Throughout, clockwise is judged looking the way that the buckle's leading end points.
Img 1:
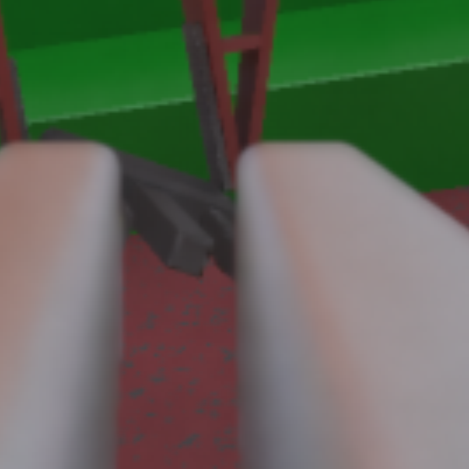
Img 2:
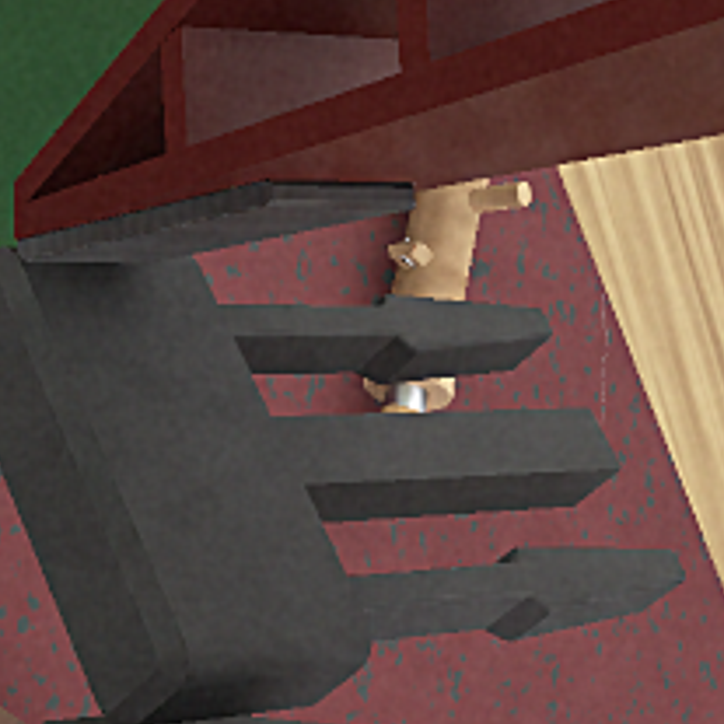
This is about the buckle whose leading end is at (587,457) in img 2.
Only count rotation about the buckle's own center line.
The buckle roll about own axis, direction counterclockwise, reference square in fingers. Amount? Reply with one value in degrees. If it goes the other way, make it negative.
30

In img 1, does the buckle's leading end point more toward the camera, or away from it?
Toward

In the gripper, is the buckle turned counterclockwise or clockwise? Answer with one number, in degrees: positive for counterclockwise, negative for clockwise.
30
